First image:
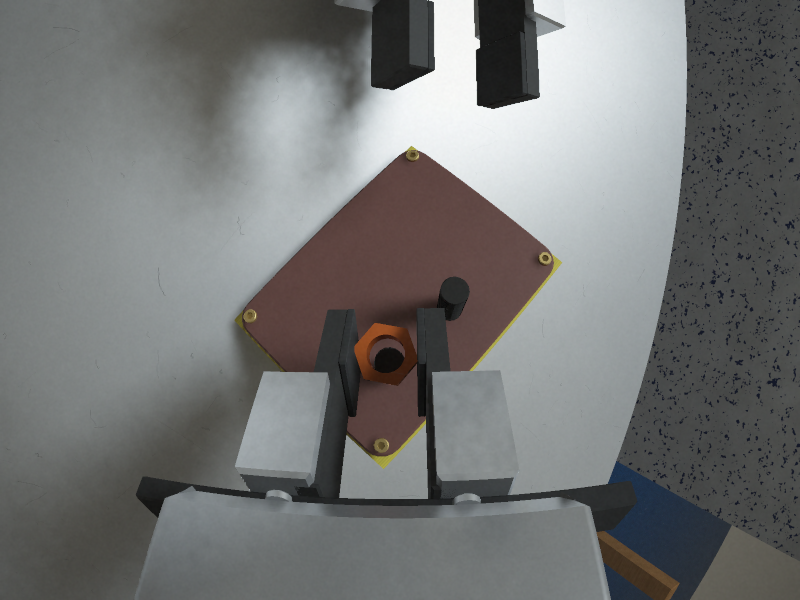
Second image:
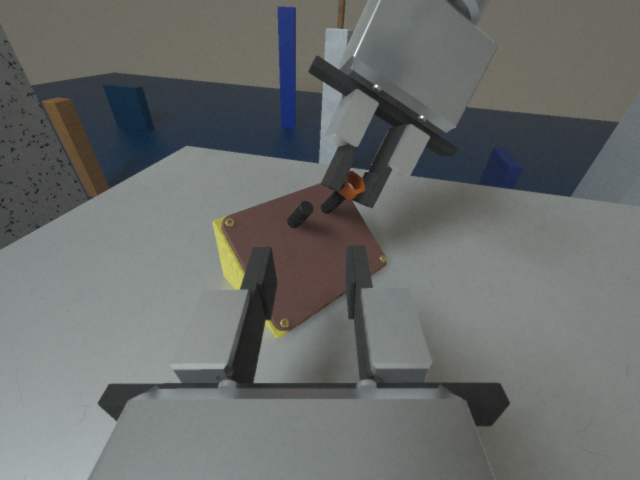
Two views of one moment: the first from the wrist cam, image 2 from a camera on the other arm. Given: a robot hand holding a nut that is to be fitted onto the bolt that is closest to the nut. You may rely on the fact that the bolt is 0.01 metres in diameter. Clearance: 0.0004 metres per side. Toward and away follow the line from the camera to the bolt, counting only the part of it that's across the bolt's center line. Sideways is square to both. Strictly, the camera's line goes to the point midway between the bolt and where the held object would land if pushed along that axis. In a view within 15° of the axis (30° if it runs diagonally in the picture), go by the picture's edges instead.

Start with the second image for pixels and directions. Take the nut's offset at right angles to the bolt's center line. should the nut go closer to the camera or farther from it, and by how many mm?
farther from the camera, 0.7 mm
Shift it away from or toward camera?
Away
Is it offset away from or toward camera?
Toward
